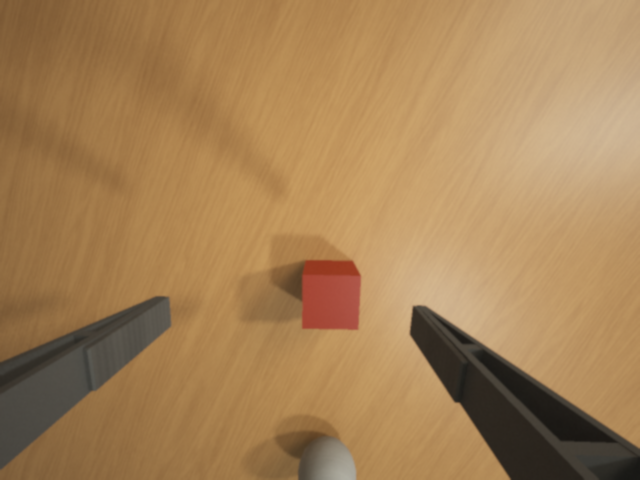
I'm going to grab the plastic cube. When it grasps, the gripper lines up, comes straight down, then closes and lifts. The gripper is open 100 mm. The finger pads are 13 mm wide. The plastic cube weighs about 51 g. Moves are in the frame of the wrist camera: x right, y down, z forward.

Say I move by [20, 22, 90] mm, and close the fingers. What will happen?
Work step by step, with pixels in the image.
Open fingertips: [267, 304] and [391, 309]
Their height above the table: 10 mm
Way in: clear.
The fingers overlap it by 29 mm from their tips.
Width at the pads: 38 mm
Once gripped, the pads press on it head-on.
Weight: about 51 g
Center of mass: [329, 291], 17 mm horizontally from the middle of where it's gripped
The pads can hold that.
Answer: It's held firmly, and lifts cleanly.
